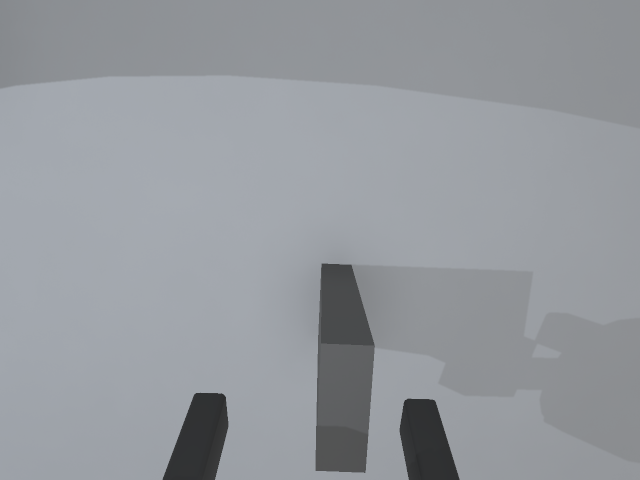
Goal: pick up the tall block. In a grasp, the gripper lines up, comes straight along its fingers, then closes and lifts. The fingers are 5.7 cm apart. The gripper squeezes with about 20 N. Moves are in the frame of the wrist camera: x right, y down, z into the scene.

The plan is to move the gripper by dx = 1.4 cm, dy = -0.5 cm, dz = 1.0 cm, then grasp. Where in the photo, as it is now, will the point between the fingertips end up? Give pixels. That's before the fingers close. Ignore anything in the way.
[354, 385]

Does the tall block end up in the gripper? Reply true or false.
true
